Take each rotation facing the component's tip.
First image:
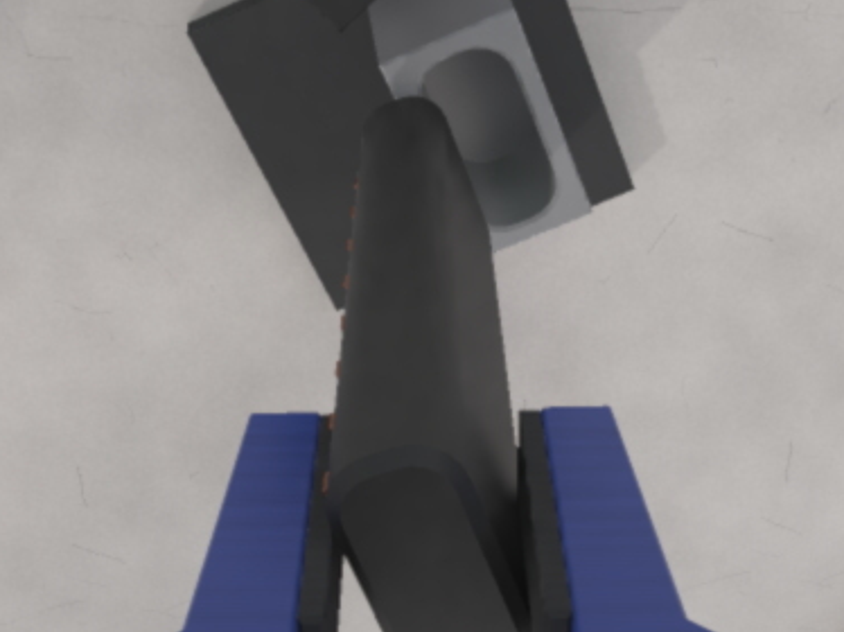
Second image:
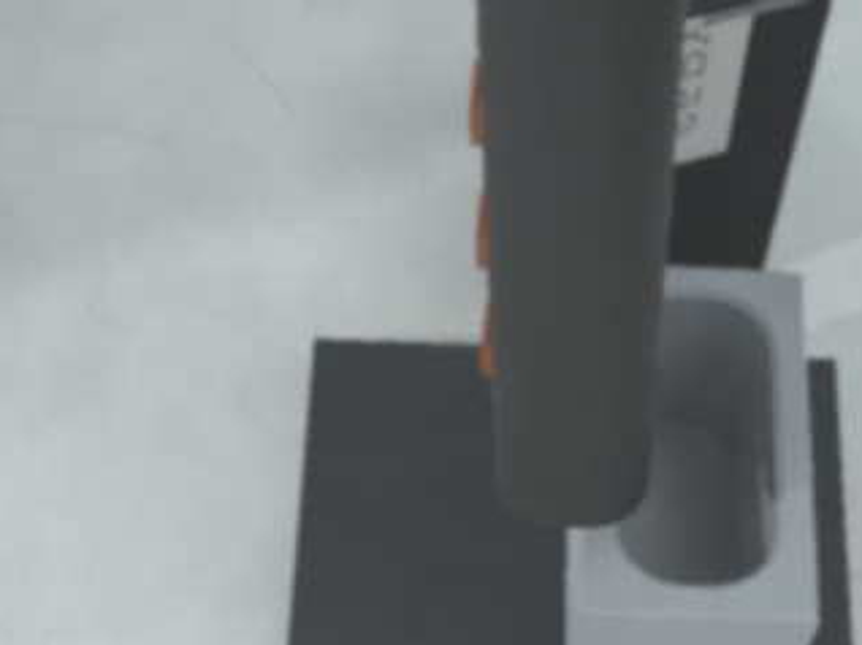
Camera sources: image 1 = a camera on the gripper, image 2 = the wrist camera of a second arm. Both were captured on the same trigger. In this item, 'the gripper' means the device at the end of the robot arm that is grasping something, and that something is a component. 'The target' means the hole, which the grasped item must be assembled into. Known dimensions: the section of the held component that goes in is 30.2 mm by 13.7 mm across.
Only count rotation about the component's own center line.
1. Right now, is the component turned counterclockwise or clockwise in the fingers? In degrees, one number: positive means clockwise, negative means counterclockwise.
20
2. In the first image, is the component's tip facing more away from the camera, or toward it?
away
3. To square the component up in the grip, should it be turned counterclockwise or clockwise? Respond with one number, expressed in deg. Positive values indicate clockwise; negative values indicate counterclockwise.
-20
